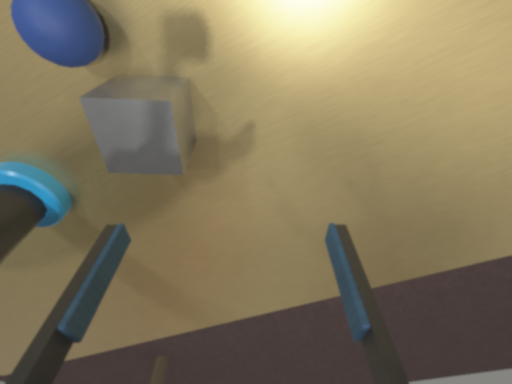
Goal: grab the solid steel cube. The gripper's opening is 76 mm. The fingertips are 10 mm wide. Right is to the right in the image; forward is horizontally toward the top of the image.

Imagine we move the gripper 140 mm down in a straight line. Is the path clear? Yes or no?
Yes
